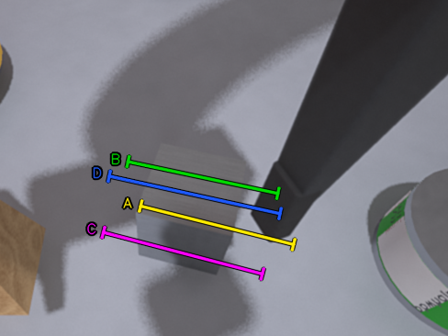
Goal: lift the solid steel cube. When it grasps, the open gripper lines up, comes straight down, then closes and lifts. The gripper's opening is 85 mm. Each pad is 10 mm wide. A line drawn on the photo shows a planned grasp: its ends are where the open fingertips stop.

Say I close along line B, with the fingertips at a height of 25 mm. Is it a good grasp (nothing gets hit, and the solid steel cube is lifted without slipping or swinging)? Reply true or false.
true
